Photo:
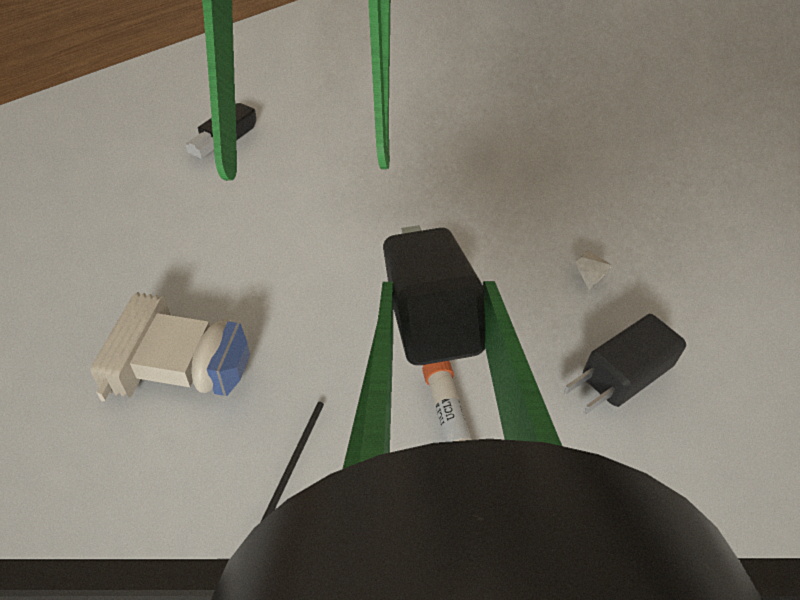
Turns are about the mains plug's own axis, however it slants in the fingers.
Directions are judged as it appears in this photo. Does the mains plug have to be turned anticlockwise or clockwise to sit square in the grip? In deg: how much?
7° clockwise
